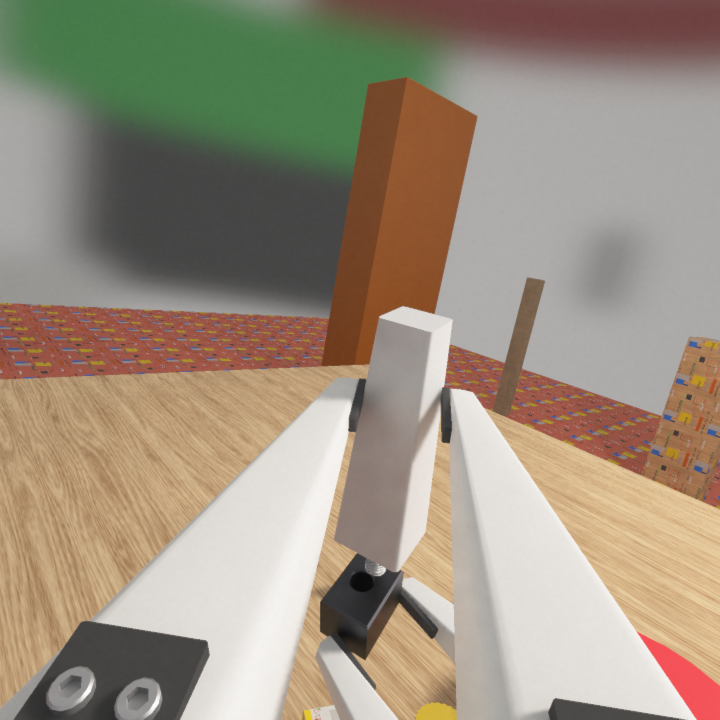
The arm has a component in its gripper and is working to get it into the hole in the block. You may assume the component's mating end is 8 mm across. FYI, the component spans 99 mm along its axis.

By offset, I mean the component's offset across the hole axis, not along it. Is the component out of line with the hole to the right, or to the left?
right

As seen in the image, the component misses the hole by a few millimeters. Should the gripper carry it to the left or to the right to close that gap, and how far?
To the left, 4.6 mm

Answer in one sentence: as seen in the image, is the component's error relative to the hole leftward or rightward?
Its error is rightward.

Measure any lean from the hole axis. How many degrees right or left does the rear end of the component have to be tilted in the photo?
3° left.

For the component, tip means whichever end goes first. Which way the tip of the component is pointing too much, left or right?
It points too much to the left.

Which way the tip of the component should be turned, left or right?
It should be turned to the right.

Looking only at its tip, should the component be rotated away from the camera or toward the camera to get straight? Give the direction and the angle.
Away from the camera, 5°

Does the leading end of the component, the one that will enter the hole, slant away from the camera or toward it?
toward

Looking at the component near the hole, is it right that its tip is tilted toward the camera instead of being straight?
Yes

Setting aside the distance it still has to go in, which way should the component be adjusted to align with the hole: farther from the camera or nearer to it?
Nearer
